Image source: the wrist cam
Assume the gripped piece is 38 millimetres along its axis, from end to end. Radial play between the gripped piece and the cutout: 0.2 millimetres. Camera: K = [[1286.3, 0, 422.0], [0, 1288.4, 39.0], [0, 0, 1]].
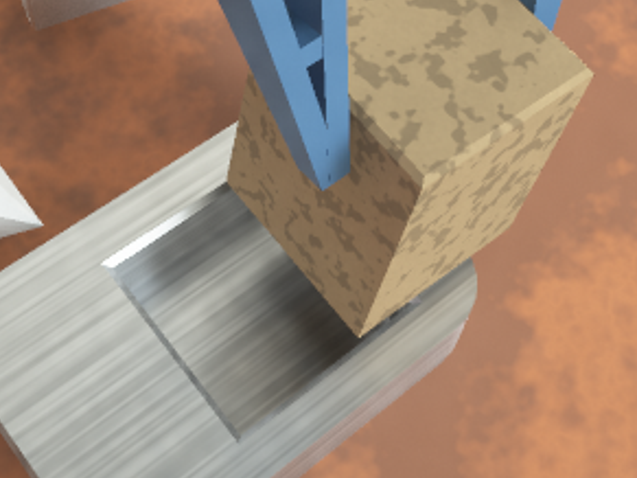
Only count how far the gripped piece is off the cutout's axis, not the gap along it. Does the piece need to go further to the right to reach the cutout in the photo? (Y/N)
N
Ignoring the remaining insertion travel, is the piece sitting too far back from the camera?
Yes.
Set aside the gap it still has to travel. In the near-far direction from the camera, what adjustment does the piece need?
Move it nearer the camera.
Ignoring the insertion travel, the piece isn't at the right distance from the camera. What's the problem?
It's too far from the camera.
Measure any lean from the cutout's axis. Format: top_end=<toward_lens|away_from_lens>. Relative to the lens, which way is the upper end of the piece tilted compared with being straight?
top_end=away_from_lens
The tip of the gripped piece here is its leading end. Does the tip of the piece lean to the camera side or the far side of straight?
It leans to the camera side, by 5°.
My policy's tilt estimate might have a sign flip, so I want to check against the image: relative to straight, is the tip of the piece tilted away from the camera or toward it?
The tip is tilted toward the camera.
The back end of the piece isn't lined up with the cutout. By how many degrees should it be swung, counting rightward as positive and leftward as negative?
-4°
